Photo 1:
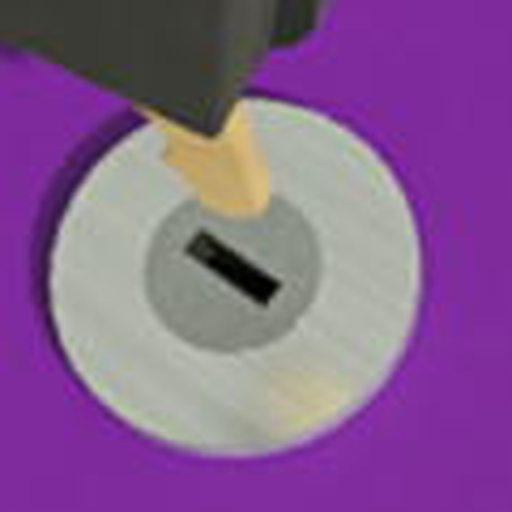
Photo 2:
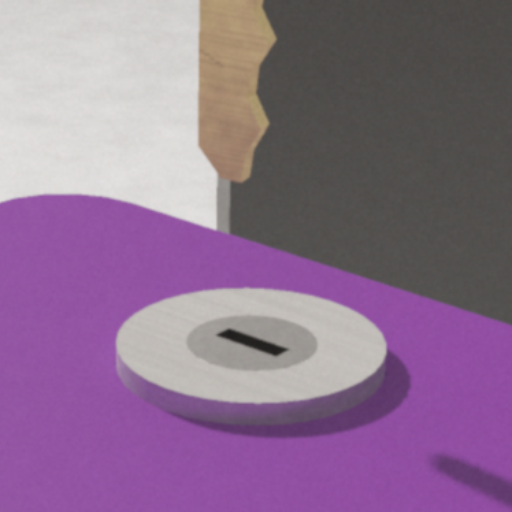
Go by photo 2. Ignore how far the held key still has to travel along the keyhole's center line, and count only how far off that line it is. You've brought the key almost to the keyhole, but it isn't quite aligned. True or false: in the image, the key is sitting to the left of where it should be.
True

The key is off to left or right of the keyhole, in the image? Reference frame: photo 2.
Left

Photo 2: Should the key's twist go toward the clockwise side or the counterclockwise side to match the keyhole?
clockwise

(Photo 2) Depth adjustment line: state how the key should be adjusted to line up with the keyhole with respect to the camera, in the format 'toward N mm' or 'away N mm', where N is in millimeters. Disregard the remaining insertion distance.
toward 1.8 mm

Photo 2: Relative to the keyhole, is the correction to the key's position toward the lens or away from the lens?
Toward the lens
